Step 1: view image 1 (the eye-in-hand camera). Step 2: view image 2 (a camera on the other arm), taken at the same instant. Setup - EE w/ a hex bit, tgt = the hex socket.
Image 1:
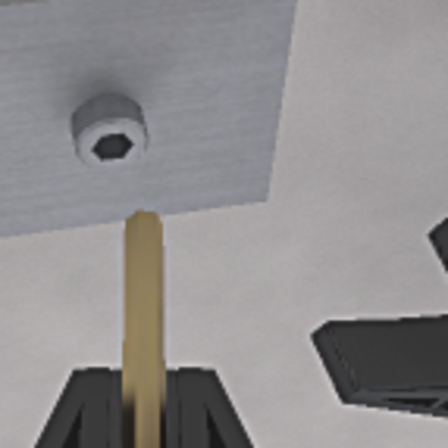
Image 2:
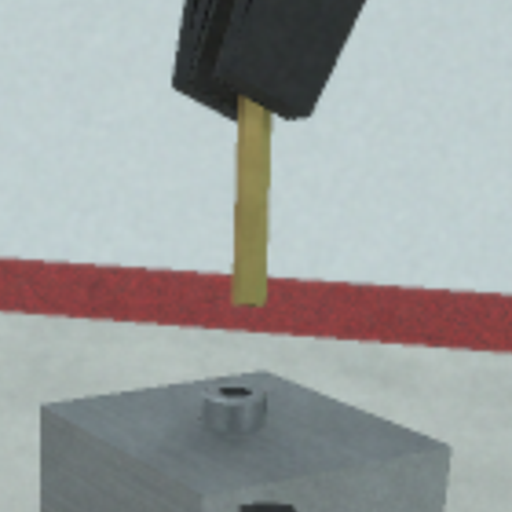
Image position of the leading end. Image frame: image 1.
(144, 221)
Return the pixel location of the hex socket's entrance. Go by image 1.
(112, 147)
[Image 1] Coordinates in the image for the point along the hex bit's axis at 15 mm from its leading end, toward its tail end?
(144, 333)
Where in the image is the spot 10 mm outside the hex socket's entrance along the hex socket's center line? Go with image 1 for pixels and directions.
(129, 218)
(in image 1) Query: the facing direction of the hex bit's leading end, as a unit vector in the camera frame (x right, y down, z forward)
[0.00, -0.78, 0.63]
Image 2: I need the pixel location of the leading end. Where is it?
(248, 306)
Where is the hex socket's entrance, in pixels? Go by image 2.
(234, 391)
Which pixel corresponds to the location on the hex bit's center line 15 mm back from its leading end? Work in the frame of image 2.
(252, 178)
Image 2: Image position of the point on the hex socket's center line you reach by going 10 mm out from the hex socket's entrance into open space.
(238, 312)
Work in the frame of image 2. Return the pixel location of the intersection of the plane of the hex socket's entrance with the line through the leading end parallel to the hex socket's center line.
(243, 394)
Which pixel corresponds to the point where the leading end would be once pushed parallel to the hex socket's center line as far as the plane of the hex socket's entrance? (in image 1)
(125, 142)
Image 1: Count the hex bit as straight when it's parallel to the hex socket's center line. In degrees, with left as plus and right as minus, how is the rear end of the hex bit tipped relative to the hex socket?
+10°
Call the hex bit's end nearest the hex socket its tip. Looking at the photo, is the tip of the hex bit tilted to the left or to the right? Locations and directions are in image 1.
To the right.
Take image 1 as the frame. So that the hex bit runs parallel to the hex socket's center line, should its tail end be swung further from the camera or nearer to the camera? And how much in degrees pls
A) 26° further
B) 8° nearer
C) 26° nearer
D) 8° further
D
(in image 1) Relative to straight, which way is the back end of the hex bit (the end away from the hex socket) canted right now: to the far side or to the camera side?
Camera side
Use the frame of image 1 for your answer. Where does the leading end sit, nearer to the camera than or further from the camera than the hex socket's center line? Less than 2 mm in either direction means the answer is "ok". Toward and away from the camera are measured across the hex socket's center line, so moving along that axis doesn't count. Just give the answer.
ok
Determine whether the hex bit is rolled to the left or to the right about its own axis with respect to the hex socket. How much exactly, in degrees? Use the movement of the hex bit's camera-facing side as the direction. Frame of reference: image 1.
Hard to tell from this view: somewhere between 3° left and 27° right. I'd look again from closer, or from another side.
